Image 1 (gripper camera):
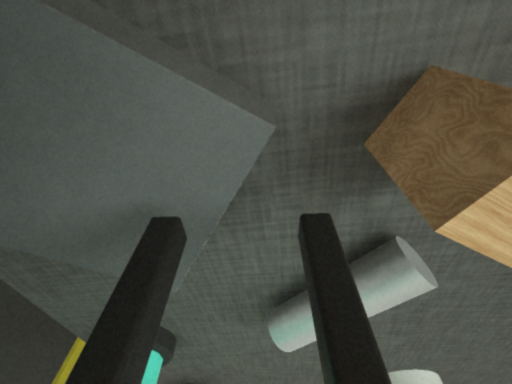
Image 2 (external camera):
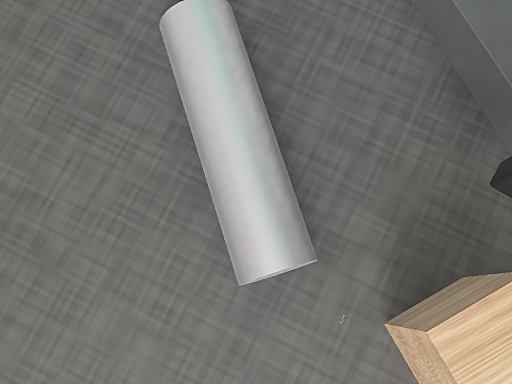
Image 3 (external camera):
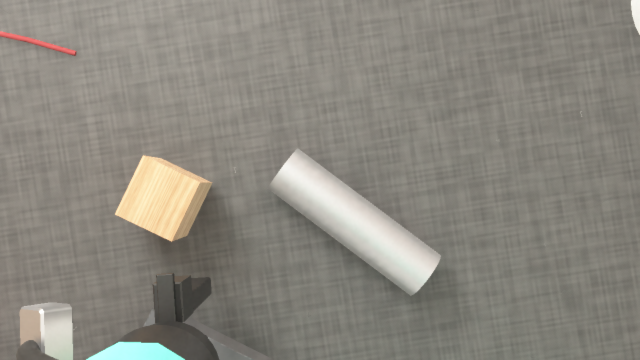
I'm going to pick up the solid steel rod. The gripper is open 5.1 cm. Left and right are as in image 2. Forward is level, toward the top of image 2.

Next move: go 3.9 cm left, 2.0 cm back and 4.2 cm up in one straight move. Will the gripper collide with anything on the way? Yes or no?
No
